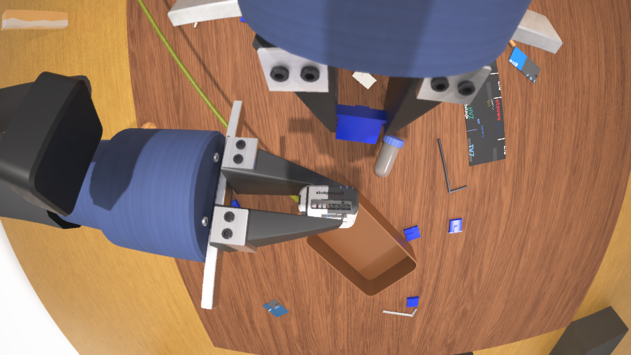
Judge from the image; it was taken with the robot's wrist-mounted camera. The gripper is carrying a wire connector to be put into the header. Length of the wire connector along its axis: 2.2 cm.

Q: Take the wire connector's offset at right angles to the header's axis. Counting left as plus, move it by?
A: 10.6 mm
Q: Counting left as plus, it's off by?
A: -10.6 mm
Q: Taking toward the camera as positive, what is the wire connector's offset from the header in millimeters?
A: -32.2 mm
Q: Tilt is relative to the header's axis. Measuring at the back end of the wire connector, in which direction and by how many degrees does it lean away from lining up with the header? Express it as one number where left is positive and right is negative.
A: -4°
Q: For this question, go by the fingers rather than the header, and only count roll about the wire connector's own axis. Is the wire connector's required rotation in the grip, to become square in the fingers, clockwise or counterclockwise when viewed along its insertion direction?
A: Counterclockwise
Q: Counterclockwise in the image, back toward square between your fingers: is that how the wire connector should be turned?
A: Yes
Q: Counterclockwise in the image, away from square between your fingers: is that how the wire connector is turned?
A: No
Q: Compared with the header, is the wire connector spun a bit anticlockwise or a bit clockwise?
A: clockwise
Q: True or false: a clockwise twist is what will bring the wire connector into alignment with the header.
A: False
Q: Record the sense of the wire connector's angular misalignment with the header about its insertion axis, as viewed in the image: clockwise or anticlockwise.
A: clockwise
